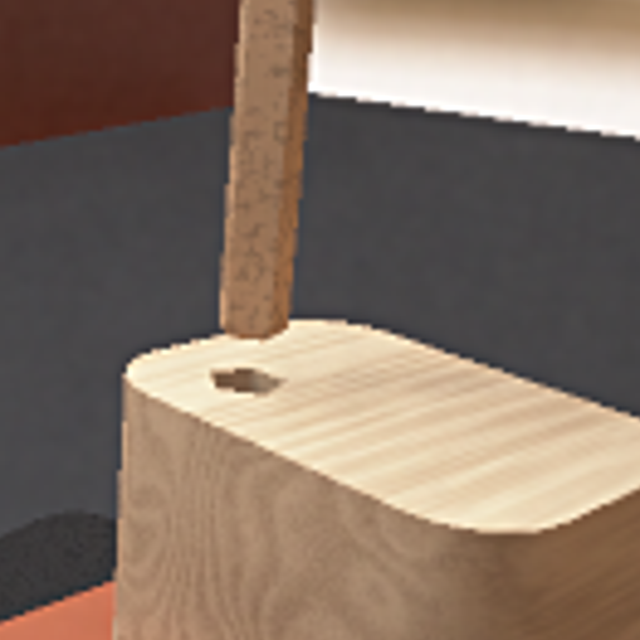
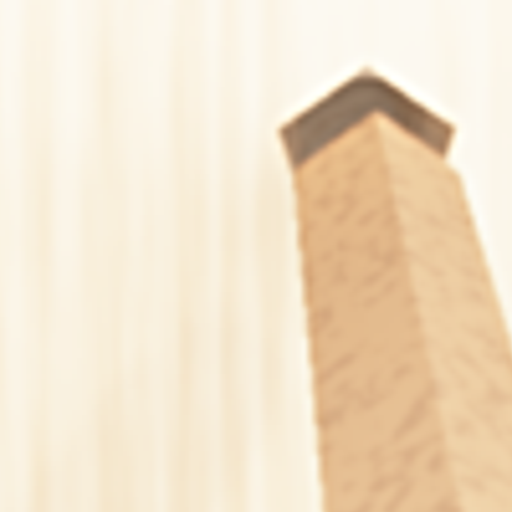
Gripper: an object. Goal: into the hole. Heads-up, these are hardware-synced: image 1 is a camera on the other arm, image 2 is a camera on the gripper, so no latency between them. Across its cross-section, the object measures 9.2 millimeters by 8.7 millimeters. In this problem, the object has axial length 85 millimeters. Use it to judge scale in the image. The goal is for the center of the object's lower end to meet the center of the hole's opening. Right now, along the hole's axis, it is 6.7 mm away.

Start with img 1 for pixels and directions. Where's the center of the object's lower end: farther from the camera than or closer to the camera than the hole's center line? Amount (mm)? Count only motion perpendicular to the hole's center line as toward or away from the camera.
0.4 mm farther
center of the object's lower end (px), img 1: [251, 331]
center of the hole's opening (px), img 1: [246, 380]
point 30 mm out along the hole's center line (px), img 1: [263, 157]
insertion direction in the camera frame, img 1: [-0.05, 0.96, 0.27]
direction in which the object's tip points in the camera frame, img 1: [-0.05, 0.96, 0.27]
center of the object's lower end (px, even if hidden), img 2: [375, 196]
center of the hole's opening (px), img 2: [367, 156]
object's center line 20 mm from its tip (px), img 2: [397, 311]
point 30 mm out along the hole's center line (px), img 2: [399, 325]
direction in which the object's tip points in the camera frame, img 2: [0.00, -0.13, 0.99]
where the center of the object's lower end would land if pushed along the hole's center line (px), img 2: [369, 163]
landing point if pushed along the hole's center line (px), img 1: [247, 380]
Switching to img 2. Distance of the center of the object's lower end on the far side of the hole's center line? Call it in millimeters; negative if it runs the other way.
0.4
